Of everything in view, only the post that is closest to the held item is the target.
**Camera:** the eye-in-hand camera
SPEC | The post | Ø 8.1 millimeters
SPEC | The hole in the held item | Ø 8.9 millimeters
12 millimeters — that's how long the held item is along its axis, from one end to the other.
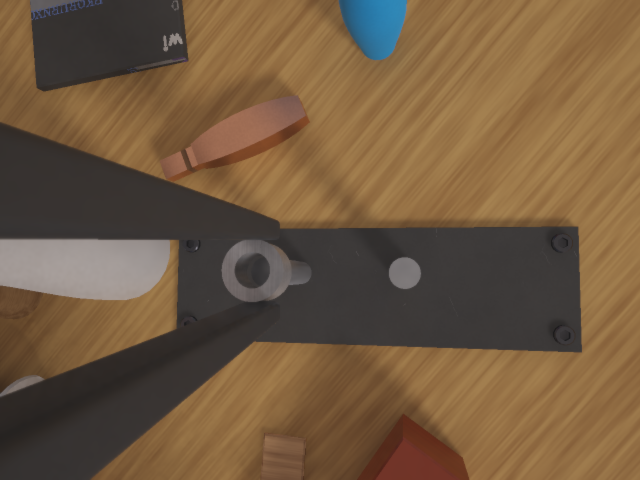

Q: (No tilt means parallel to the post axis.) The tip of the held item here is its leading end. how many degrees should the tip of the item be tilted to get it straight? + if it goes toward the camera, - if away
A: +3°
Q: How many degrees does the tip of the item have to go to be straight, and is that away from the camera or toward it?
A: 3°, toward the camera
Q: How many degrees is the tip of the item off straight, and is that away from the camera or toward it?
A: 3°, away from the camera
